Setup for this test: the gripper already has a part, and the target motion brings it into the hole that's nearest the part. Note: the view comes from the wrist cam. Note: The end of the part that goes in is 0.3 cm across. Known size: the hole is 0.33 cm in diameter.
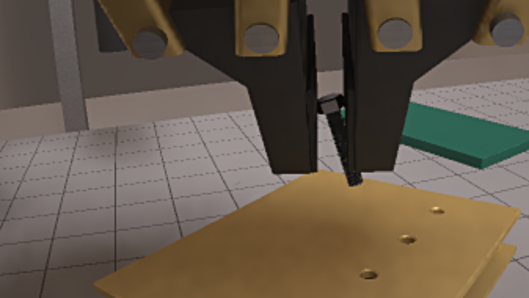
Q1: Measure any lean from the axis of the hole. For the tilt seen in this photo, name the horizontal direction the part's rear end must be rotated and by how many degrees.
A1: Right, 16°
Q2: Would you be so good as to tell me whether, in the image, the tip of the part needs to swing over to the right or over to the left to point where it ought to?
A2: It needs to swing 16° over to the left.
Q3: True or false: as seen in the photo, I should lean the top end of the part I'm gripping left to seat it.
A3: False
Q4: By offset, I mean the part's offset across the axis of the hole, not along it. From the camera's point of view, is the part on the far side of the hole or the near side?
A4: The far side
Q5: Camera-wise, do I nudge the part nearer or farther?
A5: nearer
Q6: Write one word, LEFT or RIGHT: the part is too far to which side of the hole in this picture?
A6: LEFT
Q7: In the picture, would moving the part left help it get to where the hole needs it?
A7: No
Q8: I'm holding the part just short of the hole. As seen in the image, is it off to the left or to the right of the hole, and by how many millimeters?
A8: To the left, 2.6 mm
